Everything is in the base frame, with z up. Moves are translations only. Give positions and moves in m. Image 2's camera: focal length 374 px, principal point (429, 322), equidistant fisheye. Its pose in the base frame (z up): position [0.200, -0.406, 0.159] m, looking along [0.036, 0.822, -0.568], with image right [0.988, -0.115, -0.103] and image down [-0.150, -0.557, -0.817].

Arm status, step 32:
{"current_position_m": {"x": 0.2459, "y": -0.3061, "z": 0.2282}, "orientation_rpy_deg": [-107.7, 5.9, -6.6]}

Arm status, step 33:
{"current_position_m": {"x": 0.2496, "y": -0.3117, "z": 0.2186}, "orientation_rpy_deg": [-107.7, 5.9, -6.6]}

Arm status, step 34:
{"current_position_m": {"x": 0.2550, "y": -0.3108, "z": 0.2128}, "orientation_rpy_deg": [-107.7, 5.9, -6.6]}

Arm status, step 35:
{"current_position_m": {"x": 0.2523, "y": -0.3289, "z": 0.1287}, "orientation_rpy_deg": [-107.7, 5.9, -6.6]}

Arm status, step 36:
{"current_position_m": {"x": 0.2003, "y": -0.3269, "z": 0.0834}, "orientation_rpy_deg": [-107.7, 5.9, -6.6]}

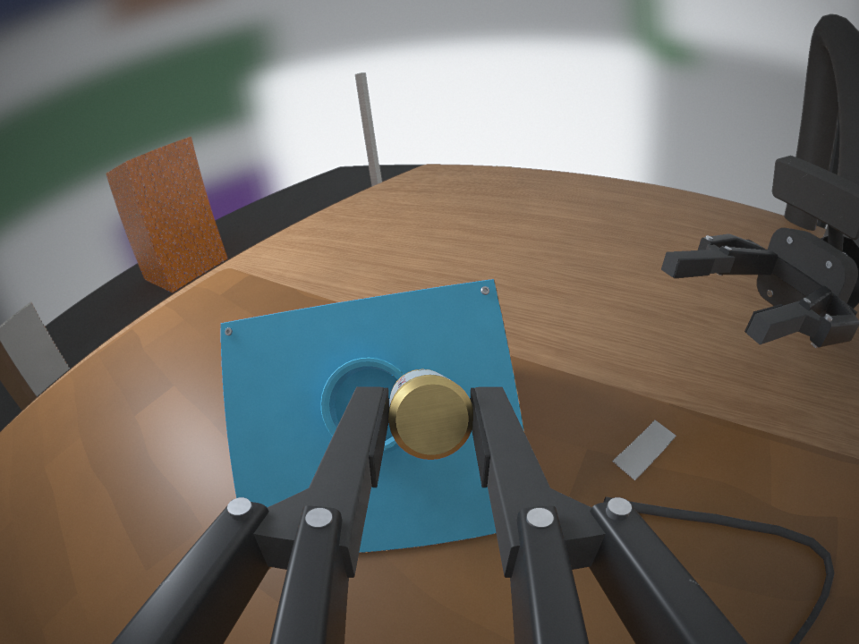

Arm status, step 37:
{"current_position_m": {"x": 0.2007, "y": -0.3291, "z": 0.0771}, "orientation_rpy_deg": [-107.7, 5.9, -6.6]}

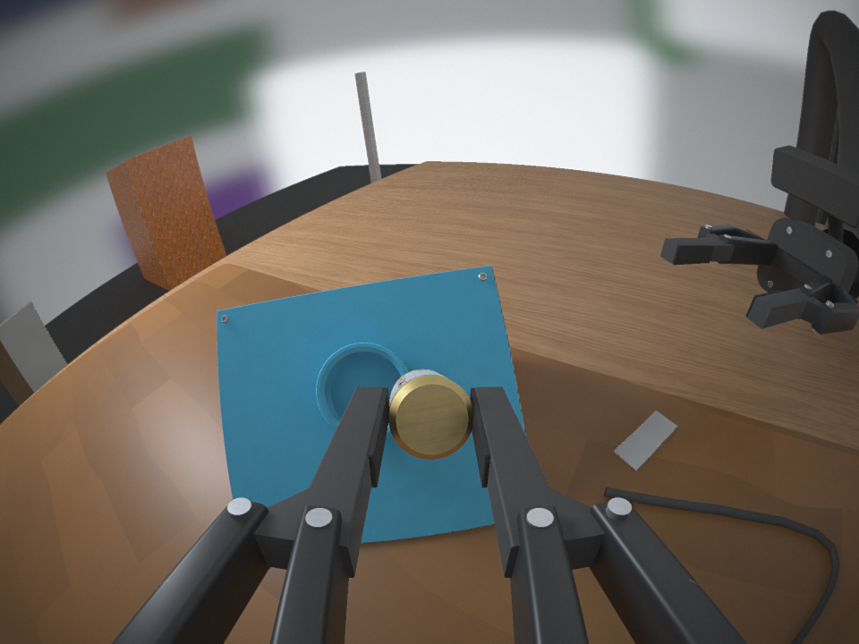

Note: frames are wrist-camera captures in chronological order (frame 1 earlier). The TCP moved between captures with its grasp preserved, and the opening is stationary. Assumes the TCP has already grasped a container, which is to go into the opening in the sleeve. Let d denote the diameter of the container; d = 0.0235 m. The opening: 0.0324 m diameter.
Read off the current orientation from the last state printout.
[-107.7, 5.9, -6.6]
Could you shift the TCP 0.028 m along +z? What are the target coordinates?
{"x": 0.2007, "y": -0.3291, "z": 0.1051}
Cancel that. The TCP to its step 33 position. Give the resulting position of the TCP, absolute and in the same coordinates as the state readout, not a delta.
{"x": 0.2496, "y": -0.3117, "z": 0.2186}
